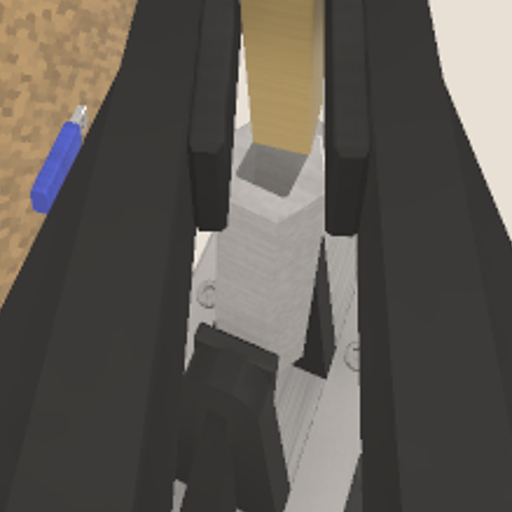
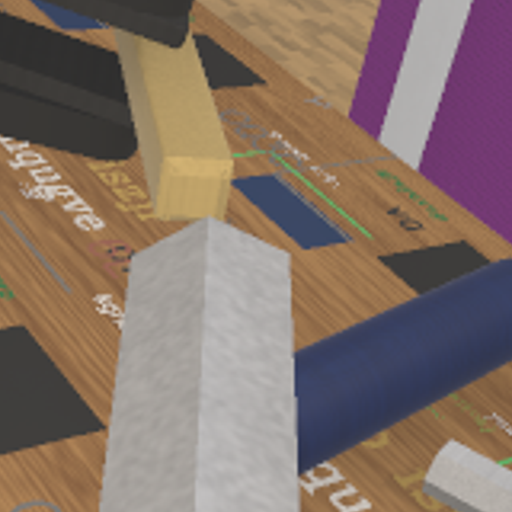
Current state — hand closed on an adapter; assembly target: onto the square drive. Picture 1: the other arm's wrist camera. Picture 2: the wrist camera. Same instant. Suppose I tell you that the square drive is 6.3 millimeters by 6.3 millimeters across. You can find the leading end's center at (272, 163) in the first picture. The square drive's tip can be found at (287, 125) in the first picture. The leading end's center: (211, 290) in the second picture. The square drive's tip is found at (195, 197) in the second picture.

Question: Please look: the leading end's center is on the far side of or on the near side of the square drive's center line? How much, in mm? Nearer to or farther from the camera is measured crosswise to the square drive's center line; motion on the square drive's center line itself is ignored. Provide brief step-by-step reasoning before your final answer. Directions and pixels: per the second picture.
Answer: The second picture: leading end at (211, 290), square drive at (195, 197)
The first picture: leading end at (272, 163), square drive at (287, 125)
Let g be the gap along the axis, d the offset away from the second picture's camera, and s the offset to the right in the second picture
s ≈ -0.8 mm
In the second picture it looks 7.6 mm out along the axis: 0.52 g + 0.85 d + 0.01 s = 7.6
In the first picture it looks 4.3 mm out along the axis: 0.4 g - 0.54 d - 0.73 s = 4.3
Solving: g = 11.7 mm, d = 1.8 mm
Answer: far side, 1.8 mm
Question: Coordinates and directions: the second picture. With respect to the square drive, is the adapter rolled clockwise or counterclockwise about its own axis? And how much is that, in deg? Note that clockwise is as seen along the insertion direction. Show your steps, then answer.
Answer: Across its leading end, its midline runs from (134, 292) to (288, 289)
Matched to the square drive, that would run from (135, 279) to (287, 301)
So it's rolled about 11° counterclockwise
Answer: counterclockwise, 11°
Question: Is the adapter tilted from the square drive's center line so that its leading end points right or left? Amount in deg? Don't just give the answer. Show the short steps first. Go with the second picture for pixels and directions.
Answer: Leading end at (211, 290)
20 mm back along its center line: (204, 453)
If it were straight, that would be at (253, 451)
The difference has a component of 47.7 px left
At about 14.23 px/mm, that's 47.7 / 14.23 = 3.4 mm
Its back end leans asin(3.4 / 20) = 10° that way, so its leading end points right
Answer: right, 10°
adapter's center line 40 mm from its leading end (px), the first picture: (260, 311)
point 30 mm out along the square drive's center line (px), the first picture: (290, 220)
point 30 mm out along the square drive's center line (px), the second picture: (255, 415)
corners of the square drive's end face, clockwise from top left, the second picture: (170, 168), (229, 172), (220, 224), (162, 221)
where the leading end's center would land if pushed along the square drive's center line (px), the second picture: (192, 216)
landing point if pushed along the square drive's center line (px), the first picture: (269, 121)
